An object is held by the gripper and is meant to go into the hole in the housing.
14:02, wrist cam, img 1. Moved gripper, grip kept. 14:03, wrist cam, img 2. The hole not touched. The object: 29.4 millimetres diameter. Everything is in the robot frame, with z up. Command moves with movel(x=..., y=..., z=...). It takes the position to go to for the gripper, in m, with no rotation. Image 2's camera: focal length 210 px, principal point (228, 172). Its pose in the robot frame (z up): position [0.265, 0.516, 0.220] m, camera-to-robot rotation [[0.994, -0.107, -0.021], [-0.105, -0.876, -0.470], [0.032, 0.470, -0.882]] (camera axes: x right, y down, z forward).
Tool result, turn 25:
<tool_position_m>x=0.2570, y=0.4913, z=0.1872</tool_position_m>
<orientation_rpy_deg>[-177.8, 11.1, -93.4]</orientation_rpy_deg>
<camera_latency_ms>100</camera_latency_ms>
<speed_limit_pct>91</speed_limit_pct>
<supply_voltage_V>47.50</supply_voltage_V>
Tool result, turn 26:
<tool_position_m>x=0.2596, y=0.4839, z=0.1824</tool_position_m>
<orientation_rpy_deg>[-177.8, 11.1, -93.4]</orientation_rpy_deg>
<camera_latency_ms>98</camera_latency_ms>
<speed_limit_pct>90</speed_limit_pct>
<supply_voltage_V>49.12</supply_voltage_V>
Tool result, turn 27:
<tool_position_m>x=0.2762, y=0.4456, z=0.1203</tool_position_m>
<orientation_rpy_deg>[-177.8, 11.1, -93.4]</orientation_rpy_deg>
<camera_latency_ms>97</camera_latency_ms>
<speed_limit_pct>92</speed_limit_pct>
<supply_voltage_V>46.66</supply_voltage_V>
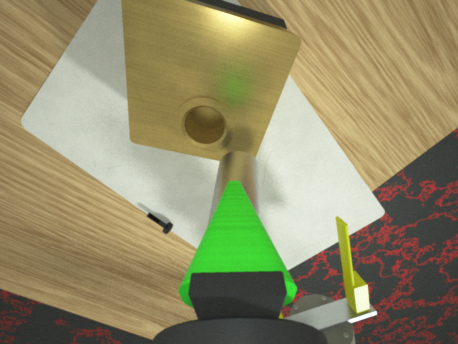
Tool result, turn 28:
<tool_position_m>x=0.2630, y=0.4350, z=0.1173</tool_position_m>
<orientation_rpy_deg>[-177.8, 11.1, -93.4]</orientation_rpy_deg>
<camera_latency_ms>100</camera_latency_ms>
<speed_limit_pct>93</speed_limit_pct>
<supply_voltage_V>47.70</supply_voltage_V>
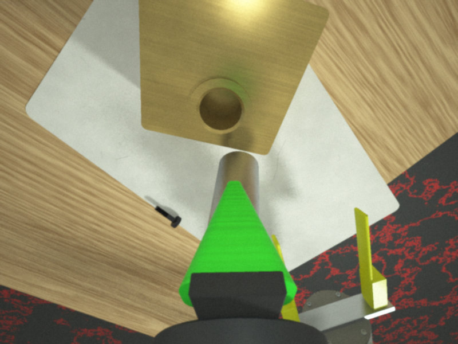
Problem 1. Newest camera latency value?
100 ms
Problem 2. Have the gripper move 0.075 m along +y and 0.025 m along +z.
movel(x=0.2630, y=0.5100, z=0.1423)
